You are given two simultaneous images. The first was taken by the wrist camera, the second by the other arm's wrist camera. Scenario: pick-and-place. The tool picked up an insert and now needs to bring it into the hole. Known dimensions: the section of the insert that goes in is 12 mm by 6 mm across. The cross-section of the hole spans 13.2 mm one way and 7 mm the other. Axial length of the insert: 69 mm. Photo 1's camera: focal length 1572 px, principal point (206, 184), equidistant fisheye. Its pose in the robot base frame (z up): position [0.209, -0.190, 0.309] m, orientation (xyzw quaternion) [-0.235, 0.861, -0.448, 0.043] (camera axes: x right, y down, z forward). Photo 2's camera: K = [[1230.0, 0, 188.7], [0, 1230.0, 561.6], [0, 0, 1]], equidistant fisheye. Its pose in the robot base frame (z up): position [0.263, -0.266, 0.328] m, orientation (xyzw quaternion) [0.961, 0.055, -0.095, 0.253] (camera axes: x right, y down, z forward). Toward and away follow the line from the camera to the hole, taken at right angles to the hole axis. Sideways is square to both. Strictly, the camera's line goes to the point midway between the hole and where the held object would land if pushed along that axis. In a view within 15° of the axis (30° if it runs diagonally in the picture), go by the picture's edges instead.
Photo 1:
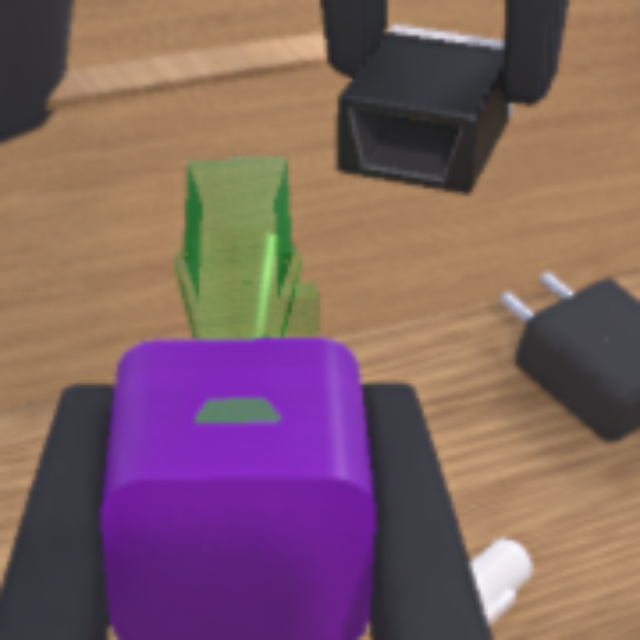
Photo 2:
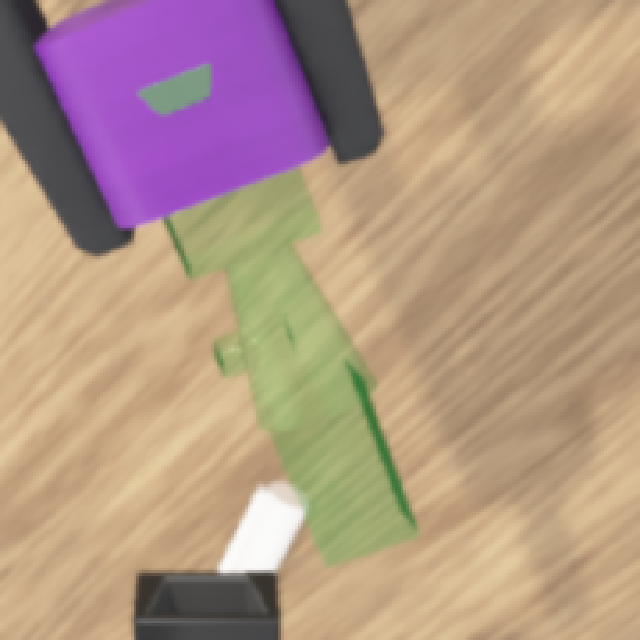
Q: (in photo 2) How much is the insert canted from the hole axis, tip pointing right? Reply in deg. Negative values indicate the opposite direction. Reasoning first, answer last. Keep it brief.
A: Tip at (370, 540)
50 mm back along its center line: (217, 159)
If it were straight, that would be at (396, 130)
The difference has a component of 177.7 px left
At about 9.7 px/mm, that's 177.7 / 9.7 = 18.3 mm
Its tail end leans asin(18.3 / 50) = 21° that way, so its tip points right
Answer: 21
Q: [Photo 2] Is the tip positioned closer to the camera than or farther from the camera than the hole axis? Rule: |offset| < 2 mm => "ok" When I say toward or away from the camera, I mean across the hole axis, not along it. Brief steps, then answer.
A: Photo 2: tip at (370, 540), hole at (206, 594)
Photo 1: tip at (237, 179), hole at (403, 146)
Let g be the gap along the axis, d the offset away from photo 2's camera, and s the offset to the right in photo 2
s ≈ 19.2 mm
In photo 2 it looks 6.4 mm out along the axis: 0.82 g + 0.57 d - 0.05 s = 6.4
In photo 1 it looks 14.4 mm out along the axis: 0.51 g + 0.8 d + 0.33 s = 14.4
Solving: g = 3.5 mm, d = 7.8 mm
Answer: Farther
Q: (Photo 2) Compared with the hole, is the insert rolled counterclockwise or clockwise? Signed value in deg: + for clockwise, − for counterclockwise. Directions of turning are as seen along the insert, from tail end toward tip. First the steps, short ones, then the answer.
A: Across its tip, its midline runs from (327, 554) to (413, 525)
Matched to the hole, that would run from (327, 554) to (413, 525)
So it's rolled about 0°
Answer: 0
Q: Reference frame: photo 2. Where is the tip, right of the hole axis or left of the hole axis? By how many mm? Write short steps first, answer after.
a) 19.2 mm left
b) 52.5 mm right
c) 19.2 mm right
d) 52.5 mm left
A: Tip at (370, 540), hole at (206, 594)
Gap along the axis ≈ 3.3 mm
Pushed straight in, it lands at (368, 562)
Its miss has a component of 160.7 px right
Scale that way ≈ 8.35 px/mm
Offset = 160.7 / 8.35 = 19.2 mm
Answer: c
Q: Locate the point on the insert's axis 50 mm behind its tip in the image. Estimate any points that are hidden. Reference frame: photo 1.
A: (238, 434)
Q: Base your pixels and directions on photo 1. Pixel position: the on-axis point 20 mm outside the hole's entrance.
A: (352, 225)
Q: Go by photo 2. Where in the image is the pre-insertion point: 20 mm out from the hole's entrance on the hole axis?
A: (205, 443)
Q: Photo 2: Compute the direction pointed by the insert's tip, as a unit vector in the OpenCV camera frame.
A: [0.38, 0.78, 0.50]
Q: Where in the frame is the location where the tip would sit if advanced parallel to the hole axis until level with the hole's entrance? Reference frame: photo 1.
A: (247, 167)
